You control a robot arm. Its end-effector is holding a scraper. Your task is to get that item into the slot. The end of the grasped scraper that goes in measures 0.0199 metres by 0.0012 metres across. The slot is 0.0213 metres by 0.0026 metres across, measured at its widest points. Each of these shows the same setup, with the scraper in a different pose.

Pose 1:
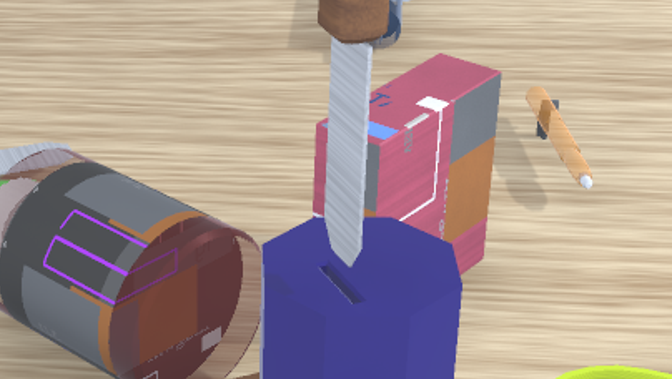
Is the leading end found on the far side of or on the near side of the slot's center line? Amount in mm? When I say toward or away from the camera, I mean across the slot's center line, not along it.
0.0 mm
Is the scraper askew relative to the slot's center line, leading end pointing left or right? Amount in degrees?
0°
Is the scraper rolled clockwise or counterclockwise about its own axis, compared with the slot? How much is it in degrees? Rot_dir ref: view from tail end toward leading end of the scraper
0°
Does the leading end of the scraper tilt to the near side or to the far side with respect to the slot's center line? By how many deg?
0°
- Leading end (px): (341, 257)
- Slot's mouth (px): (340, 281)
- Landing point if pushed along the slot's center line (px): (340, 281)
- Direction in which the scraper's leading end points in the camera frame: [0.03, 0.86, 0.51]

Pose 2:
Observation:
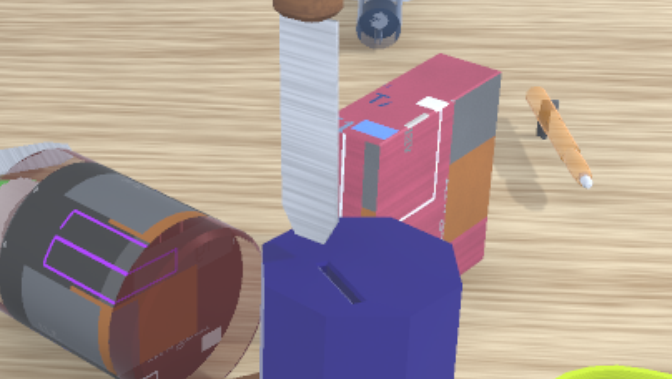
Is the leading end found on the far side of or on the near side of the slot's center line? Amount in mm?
Far side, 16.7 mm
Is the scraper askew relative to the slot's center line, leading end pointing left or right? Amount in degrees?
Right, 2°
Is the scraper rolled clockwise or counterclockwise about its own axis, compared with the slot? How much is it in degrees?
Counterclockwise, 23°
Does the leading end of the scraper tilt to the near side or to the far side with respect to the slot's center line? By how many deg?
Near side, 4°
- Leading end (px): (309, 238)
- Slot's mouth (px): (340, 281)
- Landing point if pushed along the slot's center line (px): (309, 249)
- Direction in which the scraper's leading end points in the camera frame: [0.06, 0.89, 0.44]

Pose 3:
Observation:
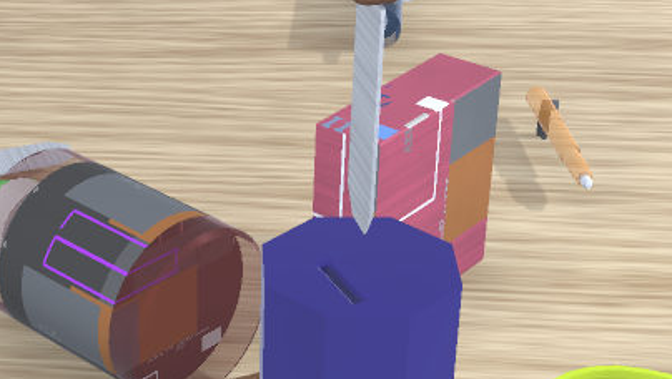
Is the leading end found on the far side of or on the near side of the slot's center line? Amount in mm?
Far side, 2.0 mm
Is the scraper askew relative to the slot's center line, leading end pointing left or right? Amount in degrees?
0°
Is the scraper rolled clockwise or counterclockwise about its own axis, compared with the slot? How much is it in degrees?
Clockwise, 10°
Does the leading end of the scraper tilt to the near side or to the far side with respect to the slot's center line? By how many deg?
0°
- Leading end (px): (359, 224)
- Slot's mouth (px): (340, 281)
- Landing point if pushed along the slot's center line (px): (356, 278)
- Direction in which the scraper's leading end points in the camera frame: [0.03, 0.86, 0.52]

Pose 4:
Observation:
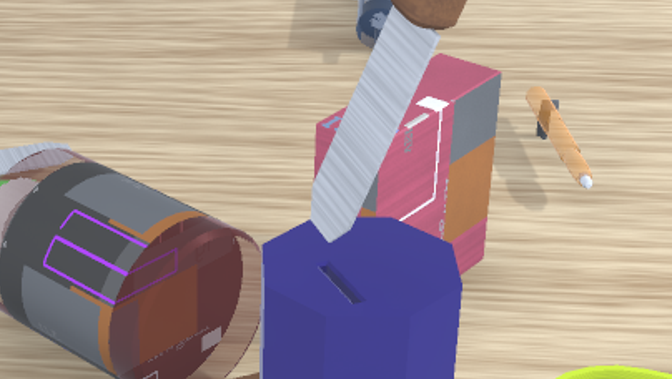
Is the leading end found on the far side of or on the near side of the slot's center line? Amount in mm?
Near side, 3.4 mm
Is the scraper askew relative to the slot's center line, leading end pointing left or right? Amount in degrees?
Left, 19°
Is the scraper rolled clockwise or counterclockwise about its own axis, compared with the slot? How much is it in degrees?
Counterclockwise, 4°
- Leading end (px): (320, 231)
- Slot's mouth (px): (340, 281)
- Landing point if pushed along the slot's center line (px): (318, 287)
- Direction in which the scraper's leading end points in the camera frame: [-0.30, 0.80, 0.53]
